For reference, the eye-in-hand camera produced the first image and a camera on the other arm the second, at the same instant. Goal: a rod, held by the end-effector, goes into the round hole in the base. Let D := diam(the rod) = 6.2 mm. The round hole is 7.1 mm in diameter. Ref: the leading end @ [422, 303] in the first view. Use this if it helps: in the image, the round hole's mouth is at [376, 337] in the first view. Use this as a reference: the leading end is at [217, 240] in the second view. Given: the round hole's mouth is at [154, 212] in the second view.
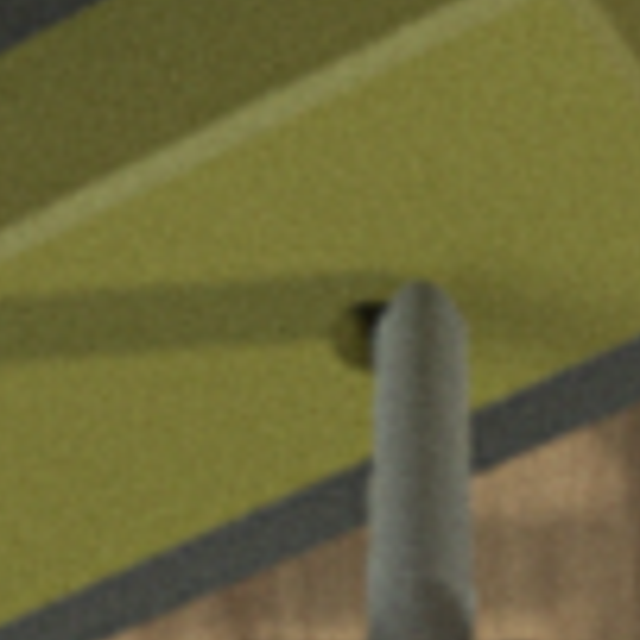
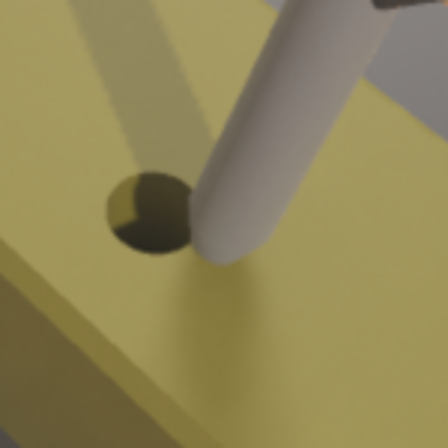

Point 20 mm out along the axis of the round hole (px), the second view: [175, 43]
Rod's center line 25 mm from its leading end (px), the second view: [329, 26]
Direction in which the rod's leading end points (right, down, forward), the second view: [-0.17, 0.62, 0.76]
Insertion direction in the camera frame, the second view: [0.01, 0.63, 0.77]
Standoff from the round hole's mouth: 1 mm
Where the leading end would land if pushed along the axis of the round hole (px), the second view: [216, 244]
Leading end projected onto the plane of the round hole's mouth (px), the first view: [422, 298]
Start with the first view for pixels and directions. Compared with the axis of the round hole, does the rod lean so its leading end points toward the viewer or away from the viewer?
Away
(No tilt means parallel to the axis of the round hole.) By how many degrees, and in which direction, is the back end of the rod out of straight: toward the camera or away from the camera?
10°, toward the camera
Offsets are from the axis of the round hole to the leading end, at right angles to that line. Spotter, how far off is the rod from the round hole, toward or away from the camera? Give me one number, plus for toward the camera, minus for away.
+4 mm
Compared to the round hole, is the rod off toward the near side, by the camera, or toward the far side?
Toward the near side, 4 mm.
